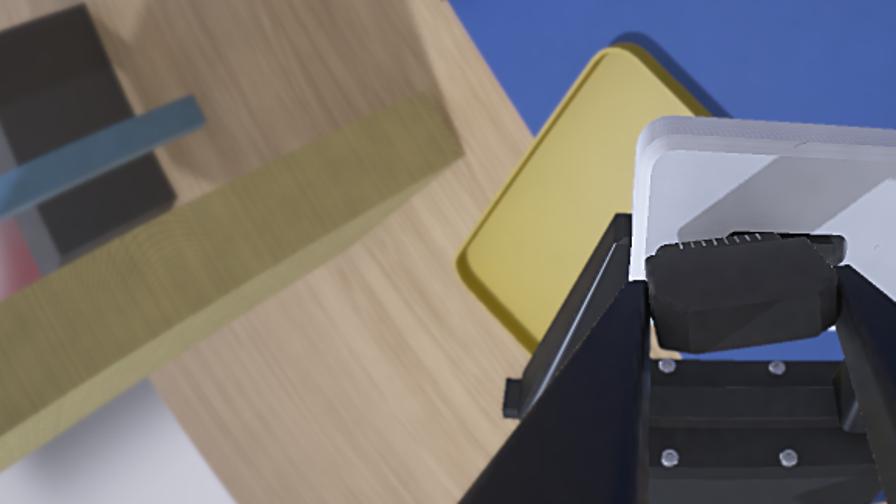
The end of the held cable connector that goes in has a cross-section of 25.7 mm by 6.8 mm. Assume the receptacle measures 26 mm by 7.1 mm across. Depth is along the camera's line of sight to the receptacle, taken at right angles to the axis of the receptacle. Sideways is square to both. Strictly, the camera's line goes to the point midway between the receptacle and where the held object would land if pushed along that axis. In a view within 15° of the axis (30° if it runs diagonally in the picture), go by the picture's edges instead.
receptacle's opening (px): (786, 249)
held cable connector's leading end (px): (719, 253)
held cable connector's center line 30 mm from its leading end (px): (750, 315)
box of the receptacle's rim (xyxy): [723, 231, 846, 265]
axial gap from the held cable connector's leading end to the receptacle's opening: 1 mm
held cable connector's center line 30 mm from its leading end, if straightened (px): (740, 331)
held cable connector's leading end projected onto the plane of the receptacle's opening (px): (718, 250)
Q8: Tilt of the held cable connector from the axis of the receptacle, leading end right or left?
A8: left
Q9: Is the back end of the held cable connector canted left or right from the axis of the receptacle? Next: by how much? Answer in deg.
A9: right, 5°
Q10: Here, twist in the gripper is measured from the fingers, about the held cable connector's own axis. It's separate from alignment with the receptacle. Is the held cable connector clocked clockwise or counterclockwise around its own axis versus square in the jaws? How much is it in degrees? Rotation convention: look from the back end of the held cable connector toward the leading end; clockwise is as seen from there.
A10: counterclockwise, 1°
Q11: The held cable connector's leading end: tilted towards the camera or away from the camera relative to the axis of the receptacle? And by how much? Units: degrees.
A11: away, 4°
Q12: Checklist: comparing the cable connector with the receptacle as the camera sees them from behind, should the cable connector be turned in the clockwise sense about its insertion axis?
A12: Yes
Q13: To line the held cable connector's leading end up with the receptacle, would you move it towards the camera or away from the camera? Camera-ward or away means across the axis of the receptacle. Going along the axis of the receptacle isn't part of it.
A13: away
